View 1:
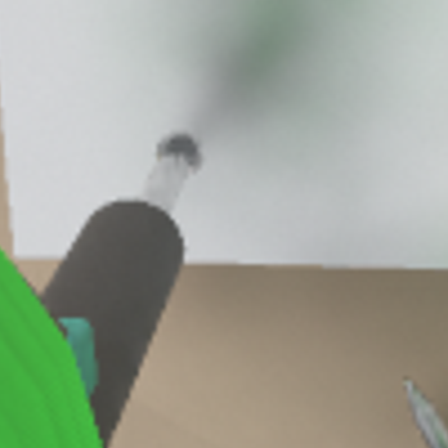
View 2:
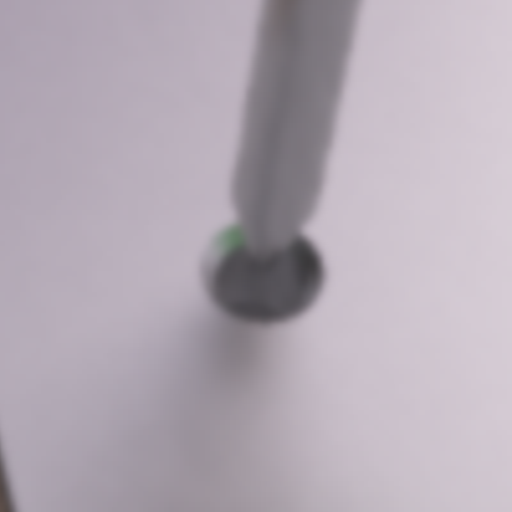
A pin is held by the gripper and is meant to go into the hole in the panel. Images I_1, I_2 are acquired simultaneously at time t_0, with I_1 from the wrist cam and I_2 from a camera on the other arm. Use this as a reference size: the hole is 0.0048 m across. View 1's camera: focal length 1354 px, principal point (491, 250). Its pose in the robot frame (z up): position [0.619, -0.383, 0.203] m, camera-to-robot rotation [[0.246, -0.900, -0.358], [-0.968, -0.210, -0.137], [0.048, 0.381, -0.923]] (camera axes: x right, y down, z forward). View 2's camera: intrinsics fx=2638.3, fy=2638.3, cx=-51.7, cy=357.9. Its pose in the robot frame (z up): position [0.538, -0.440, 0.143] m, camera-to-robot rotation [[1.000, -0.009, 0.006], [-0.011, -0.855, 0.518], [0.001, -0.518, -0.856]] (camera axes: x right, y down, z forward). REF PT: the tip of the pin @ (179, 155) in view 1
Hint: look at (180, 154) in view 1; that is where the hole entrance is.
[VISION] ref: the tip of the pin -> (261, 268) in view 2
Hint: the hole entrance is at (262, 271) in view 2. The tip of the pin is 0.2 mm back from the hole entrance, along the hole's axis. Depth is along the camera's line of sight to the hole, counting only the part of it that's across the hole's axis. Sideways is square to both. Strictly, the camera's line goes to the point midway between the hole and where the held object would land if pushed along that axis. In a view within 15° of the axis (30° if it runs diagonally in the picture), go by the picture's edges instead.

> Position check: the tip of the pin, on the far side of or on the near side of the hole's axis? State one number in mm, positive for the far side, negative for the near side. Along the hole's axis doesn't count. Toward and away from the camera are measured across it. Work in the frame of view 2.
0

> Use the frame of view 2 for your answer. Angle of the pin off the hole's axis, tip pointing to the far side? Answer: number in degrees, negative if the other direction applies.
0

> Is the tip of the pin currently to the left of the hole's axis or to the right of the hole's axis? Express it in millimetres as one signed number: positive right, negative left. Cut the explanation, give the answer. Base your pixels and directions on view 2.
0

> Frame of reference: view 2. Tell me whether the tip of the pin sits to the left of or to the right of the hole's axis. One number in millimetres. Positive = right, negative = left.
0

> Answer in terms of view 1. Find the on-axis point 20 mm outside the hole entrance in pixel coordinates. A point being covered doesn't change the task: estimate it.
(152, 206)

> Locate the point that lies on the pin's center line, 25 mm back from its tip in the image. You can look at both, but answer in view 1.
(145, 223)

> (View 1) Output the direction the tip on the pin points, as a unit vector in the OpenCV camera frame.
[-0.05, -0.38, 0.92]

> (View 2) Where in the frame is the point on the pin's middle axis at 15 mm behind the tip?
(293, 94)

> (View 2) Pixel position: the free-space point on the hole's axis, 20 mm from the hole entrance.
(307, 30)

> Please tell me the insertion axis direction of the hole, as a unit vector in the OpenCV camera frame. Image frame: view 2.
[0.00, 0.52, 0.86]

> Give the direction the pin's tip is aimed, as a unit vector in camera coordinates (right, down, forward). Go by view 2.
[0.00, 0.51, 0.86]

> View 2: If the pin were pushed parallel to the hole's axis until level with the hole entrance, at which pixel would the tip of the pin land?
(261, 270)

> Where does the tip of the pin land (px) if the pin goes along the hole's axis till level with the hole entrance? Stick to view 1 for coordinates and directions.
(179, 155)

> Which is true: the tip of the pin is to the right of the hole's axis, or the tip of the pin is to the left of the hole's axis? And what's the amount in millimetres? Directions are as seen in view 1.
0 mm
